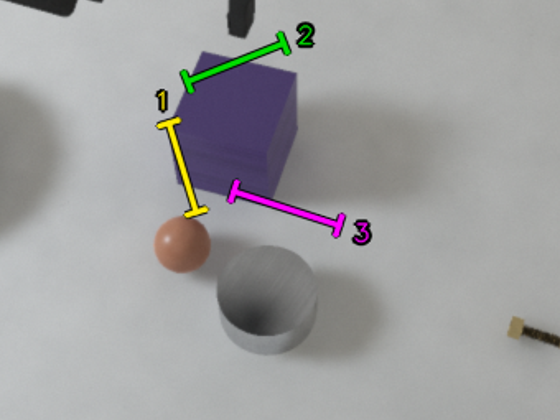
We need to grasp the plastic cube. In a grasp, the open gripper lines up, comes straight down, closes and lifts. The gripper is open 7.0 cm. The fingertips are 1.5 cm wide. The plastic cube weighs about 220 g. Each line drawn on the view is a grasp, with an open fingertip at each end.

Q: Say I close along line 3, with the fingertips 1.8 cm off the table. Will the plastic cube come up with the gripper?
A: No
